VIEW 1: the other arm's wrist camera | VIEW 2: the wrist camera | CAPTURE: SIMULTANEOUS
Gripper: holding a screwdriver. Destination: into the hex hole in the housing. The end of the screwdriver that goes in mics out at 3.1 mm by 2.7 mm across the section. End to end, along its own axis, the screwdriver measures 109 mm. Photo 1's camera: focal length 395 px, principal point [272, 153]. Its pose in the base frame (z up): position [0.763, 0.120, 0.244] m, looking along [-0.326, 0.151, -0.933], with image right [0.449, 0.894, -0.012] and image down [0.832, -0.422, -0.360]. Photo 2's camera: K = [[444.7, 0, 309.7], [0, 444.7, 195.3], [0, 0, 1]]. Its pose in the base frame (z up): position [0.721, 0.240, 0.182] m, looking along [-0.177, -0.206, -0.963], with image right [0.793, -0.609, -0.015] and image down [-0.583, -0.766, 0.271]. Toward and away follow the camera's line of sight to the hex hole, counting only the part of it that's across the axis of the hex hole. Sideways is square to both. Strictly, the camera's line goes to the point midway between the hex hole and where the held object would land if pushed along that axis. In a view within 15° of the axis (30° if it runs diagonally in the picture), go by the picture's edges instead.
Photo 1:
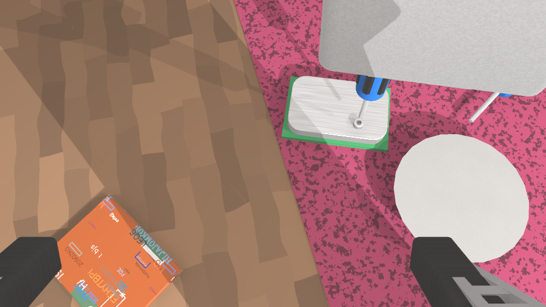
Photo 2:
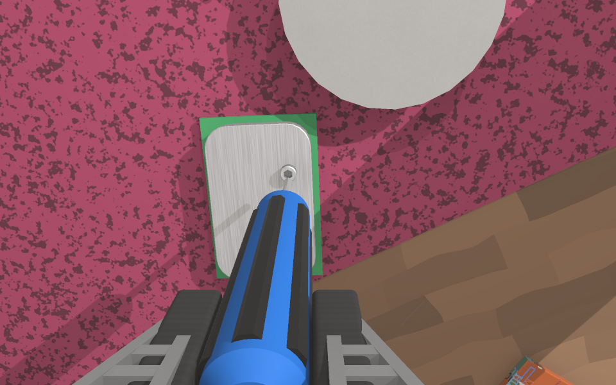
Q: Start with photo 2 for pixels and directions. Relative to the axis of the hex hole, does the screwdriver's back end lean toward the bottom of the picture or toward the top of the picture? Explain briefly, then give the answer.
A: Tip at [288, 181]
50 mm back along its center line: [279, 236]
If it were straight, that would be at [276, 227]
The difference has a component of 8.6 px toward the bottom of the picture
At about 3.64 px/mm, that's 8.6 / 3.64 = 2.4 mm
Its back end leans asin(2.4 / 50) = 3° that way, so its tip points toward the top of the picture
So: down
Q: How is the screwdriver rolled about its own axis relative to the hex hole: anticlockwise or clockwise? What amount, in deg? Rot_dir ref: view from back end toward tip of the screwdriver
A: Can't tell exactly from this view: somewhere between 27° clockwise and 3° anticlockwise. I'd look again from closer, or from another side.
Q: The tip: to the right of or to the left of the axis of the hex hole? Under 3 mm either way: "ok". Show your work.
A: Tip at [288, 181], hex hole at [288, 174]
Gap along the axis ≈ 9.1 mm
Pushed straight in, it lands at [289, 175]
Its miss has a component of 1.9 px to the right
Scale that way ≈ 2.59 px/mm
Offset = 1.9 / 2.59 = 0.7 mm
So: ok
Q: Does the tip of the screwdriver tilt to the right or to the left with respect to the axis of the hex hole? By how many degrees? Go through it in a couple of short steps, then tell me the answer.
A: Tip at [288, 181]
50 mm back along its center line: [279, 236]
If it were straight, that would be at [276, 227]
The difference has a component of 3.0 px to the right
At about 3.86 px/mm, that's 3.0 / 3.86 = 0.8 mm
Its back end leans asin(0.8 / 50) = 1° that way, so its tip points to the left
So: left, 1°
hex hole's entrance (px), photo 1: [358, 122]
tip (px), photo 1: [360, 116]
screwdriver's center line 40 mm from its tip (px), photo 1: [372, 83]
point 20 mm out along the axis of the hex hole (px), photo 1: [365, 107]
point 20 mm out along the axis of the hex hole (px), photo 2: [284, 187]
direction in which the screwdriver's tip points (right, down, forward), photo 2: [0.00, -0.32, 0.95]
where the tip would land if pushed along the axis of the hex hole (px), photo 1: [358, 123]
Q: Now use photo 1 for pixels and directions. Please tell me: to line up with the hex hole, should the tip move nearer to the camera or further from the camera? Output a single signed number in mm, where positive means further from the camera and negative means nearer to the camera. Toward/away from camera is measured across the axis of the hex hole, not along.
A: 0.8
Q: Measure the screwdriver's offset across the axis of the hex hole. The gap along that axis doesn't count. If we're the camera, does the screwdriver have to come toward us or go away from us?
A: away from us
